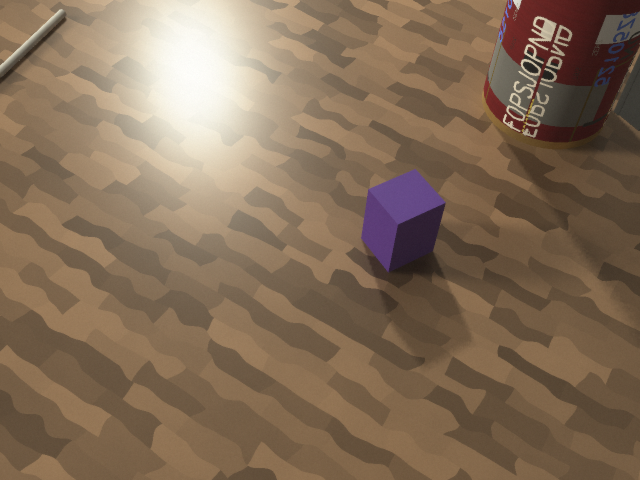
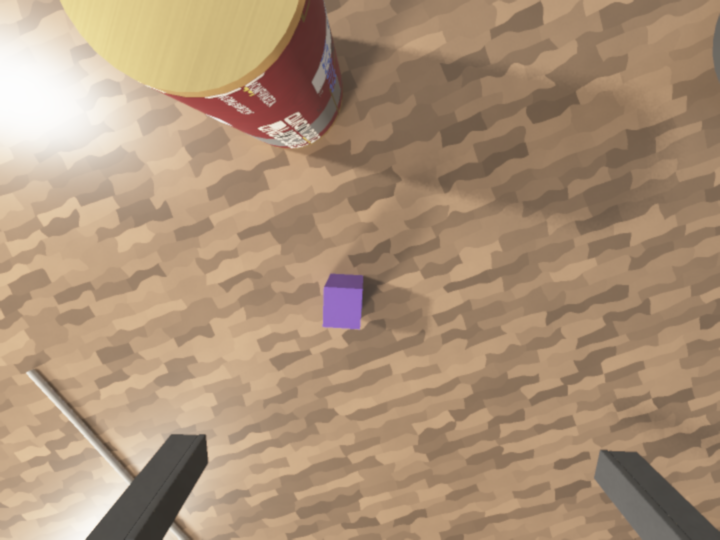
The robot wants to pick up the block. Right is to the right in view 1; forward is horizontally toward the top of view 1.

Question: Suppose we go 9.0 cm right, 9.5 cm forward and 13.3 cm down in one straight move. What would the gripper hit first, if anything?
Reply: The can
